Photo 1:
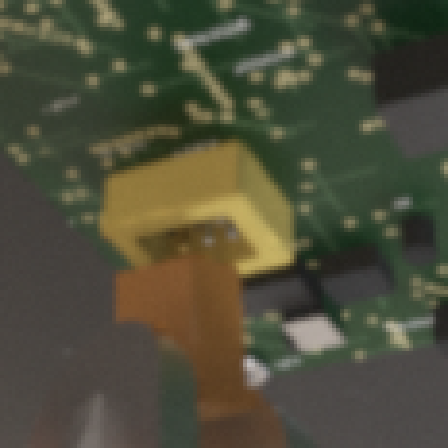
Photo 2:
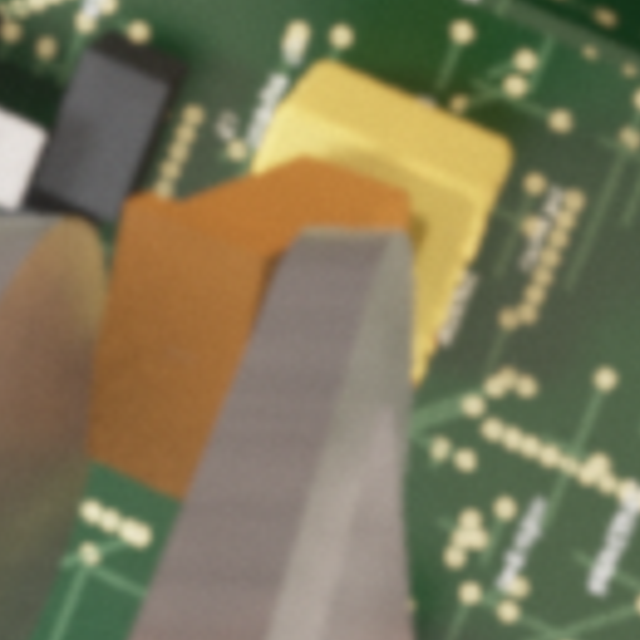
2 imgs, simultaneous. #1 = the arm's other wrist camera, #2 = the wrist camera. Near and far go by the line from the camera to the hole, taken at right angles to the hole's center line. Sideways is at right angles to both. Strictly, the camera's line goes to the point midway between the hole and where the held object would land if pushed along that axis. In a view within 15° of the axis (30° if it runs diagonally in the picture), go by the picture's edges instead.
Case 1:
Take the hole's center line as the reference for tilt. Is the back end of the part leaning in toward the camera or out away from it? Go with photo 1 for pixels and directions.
away
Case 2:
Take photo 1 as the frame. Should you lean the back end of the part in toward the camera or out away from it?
toward
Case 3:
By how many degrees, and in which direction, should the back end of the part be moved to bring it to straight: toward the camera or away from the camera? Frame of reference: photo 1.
18°, toward the camera
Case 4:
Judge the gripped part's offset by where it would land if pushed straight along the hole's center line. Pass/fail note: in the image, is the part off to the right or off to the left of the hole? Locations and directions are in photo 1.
Off to the left
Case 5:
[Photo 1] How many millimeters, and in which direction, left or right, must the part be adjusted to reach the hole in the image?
2 mm, right
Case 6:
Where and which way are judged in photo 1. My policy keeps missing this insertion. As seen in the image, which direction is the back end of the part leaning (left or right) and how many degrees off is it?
Right, 6 degrees
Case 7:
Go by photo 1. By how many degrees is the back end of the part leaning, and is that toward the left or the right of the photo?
6°, toward the right.
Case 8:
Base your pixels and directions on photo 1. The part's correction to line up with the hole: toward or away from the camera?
Toward
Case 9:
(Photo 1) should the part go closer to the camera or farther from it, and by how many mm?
closer to the camera, 1 mm
